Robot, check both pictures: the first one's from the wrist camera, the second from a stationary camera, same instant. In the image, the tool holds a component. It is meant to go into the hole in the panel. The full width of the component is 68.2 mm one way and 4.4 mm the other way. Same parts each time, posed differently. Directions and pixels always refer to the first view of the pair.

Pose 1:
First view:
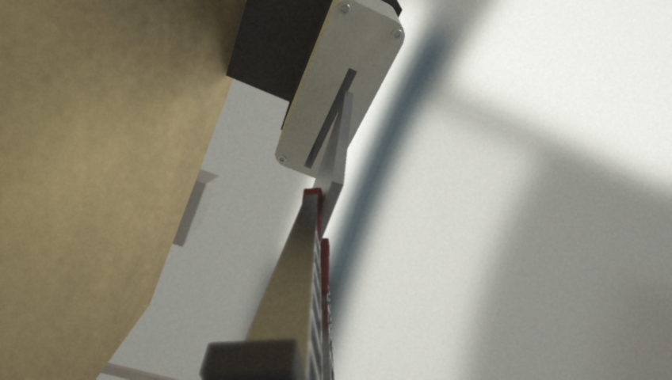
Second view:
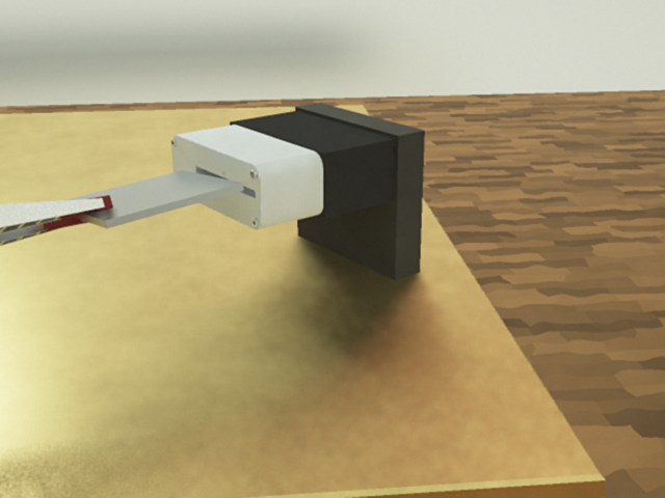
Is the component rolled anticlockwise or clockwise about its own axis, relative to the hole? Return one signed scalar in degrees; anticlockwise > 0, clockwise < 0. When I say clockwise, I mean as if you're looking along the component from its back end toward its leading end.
6
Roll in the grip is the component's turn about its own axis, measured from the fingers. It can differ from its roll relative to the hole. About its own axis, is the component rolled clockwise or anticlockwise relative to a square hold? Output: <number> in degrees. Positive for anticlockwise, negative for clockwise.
-23
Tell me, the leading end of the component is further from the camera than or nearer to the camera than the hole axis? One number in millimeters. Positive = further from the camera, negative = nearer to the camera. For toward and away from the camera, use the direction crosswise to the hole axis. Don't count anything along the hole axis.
8.3
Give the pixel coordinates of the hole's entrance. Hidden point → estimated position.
x=328, y=122

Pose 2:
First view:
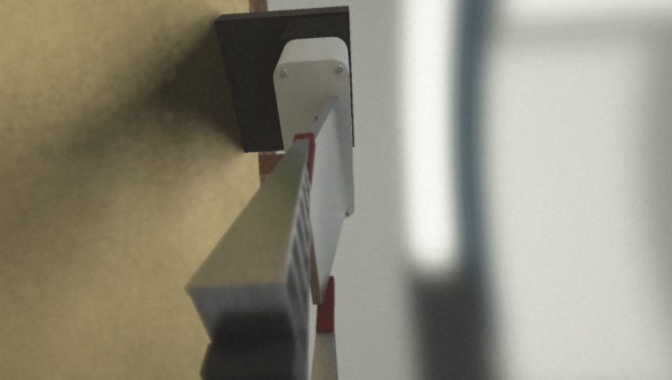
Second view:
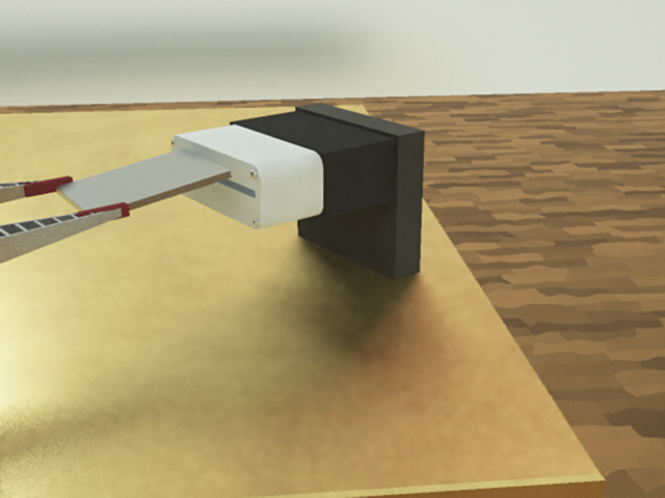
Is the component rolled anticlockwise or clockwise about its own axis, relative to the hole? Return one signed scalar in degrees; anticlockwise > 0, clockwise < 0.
2
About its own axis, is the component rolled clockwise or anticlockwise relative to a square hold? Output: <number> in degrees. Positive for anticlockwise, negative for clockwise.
0
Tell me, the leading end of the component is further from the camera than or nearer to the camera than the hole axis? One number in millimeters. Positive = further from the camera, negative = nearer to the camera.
-13.2
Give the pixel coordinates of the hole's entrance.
x=323, y=168

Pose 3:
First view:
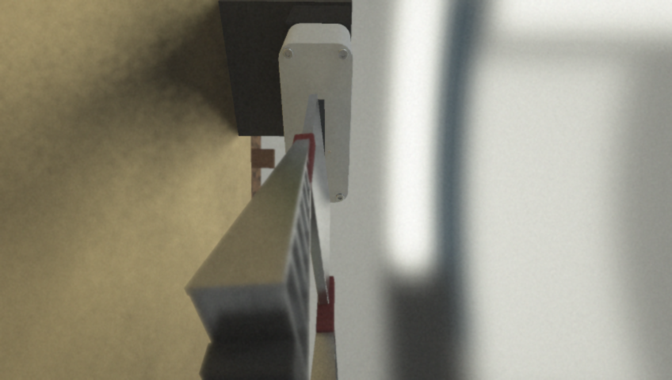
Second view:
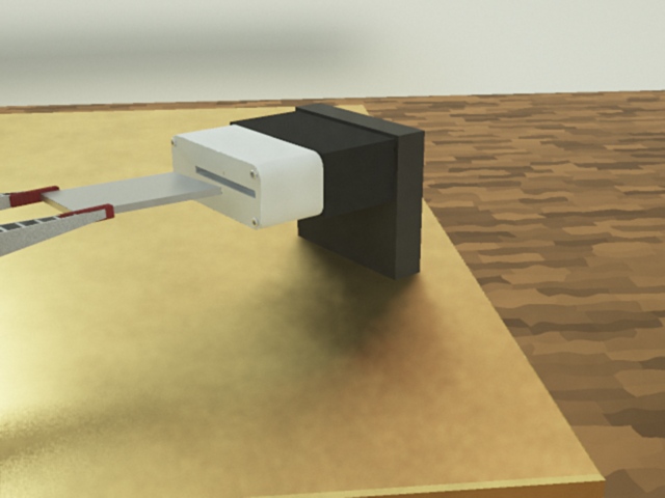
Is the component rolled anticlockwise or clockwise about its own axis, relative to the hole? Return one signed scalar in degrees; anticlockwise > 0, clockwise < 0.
6
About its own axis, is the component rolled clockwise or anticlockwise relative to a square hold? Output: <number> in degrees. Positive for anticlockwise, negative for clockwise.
0
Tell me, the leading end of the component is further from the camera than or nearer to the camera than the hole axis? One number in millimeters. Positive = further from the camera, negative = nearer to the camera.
-8.1
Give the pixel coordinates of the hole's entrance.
x=321, y=151

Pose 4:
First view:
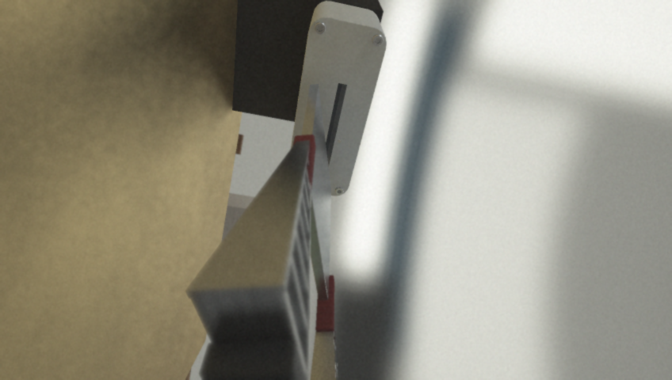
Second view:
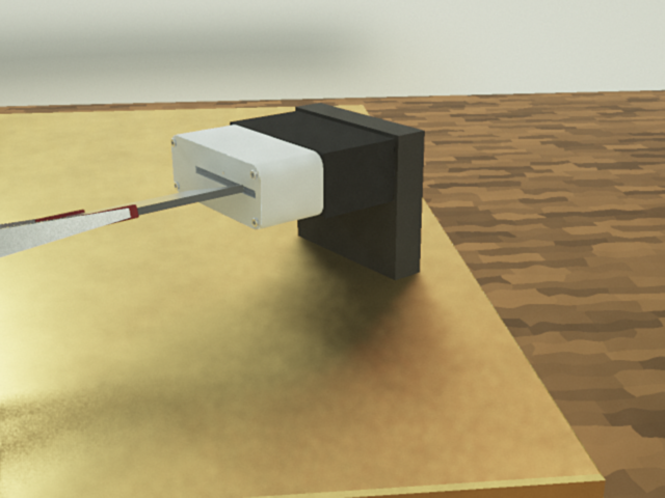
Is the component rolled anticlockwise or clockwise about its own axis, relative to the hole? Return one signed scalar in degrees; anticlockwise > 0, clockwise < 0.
17
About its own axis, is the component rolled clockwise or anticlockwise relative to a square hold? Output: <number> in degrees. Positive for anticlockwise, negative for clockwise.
0
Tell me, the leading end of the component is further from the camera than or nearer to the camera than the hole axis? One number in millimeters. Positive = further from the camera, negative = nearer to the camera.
-1.4
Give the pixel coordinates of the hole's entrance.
x=330, y=139
